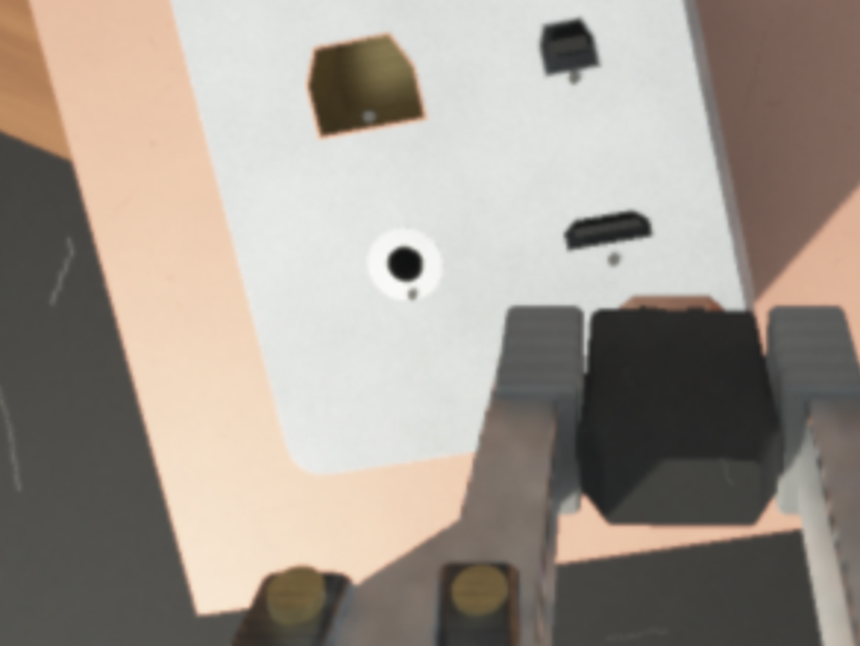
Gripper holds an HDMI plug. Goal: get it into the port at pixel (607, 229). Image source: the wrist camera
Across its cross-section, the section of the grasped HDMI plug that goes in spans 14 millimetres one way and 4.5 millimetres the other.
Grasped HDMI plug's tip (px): [671, 309]
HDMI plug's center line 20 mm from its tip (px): [675, 389]
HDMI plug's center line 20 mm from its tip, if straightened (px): [665, 384]
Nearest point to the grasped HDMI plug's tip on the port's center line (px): [581, 337]
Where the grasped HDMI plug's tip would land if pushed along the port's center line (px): [679, 206]

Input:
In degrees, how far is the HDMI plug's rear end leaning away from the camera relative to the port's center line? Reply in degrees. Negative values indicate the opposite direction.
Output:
1

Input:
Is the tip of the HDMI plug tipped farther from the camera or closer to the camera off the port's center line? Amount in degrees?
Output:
1° closer

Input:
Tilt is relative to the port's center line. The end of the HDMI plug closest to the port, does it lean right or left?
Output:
It leans left.

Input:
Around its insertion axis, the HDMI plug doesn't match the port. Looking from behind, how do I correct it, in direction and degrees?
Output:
Counter-clockwise by 12°

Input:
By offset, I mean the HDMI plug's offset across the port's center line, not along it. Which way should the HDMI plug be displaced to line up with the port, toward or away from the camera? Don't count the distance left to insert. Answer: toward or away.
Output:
away

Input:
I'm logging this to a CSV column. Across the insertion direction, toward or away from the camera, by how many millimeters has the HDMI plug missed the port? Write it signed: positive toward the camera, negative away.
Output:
6.1
